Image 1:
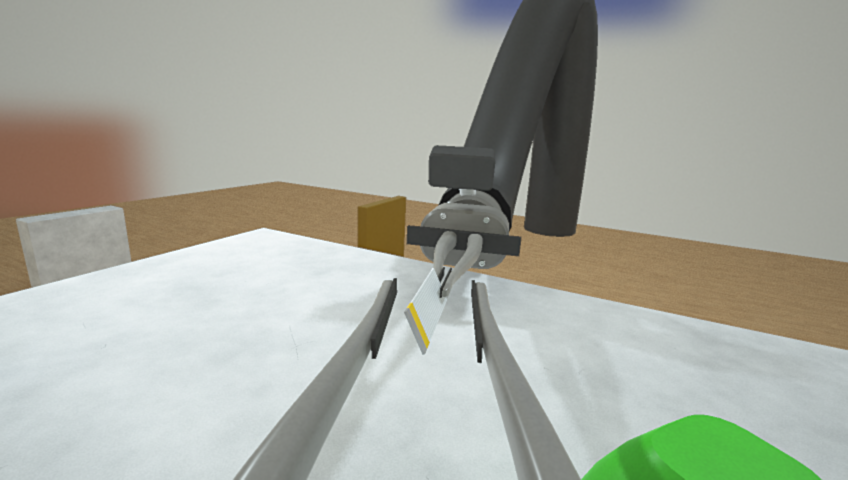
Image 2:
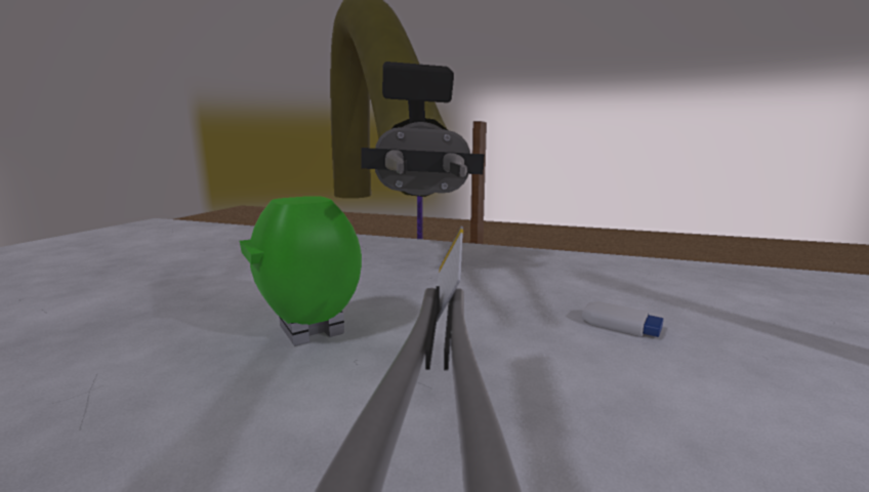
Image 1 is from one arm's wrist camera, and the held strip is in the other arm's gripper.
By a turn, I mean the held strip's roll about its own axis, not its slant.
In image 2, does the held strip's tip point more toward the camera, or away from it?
away
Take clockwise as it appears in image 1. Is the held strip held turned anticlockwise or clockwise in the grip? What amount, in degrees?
anticlockwise, 26.6°
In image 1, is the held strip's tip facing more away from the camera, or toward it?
toward
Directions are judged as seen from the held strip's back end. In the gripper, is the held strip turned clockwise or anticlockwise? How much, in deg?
clockwise, 26.6°
